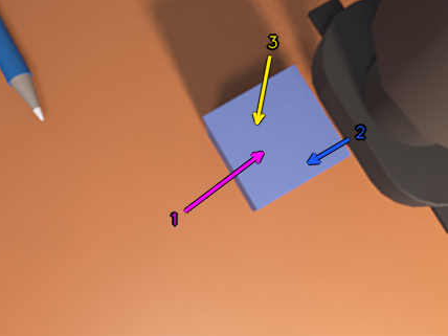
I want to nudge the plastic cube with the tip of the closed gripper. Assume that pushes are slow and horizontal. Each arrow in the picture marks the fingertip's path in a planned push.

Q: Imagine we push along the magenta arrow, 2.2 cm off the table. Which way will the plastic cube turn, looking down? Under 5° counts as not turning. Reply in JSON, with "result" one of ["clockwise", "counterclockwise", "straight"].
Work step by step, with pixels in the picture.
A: The push goes from (186, 210) to (261, 153).
In the picture, it goes mostly right.
The center of mass is at (271, 144).
The push's line passes through the center of mass.
Pushing right, through the center of mass, slides it with almost no turn.
Answer: {"result": "straight"}
